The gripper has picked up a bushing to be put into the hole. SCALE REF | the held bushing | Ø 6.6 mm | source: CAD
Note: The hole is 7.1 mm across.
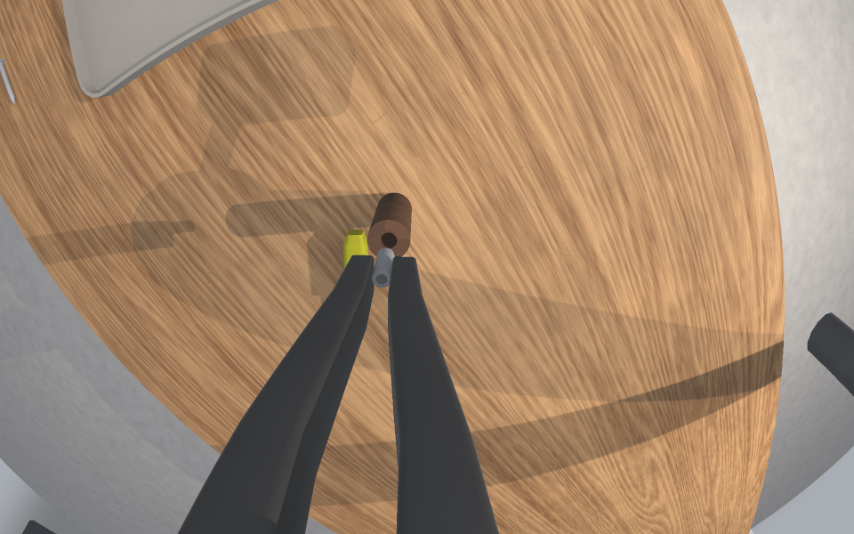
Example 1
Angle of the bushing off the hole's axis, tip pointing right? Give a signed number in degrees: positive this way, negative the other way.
0
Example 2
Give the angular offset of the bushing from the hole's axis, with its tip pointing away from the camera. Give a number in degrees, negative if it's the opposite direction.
0
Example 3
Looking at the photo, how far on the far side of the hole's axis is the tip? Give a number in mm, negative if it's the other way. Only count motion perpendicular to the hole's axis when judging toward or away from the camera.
0
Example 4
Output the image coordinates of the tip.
[385, 255]
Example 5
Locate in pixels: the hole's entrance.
[388, 240]
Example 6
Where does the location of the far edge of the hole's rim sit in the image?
[387, 248]
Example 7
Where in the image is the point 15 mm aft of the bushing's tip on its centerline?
[382, 273]
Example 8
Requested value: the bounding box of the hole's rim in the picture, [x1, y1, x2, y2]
[380, 232, 397, 248]
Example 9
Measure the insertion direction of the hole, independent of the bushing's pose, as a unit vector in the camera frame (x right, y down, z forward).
[-0.03, -0.43, 0.90]
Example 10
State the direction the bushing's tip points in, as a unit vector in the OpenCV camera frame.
[-0.03, -0.43, 0.90]
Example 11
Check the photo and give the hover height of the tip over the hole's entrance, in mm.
16 mm
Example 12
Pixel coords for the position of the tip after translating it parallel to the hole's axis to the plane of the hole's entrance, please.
[388, 240]
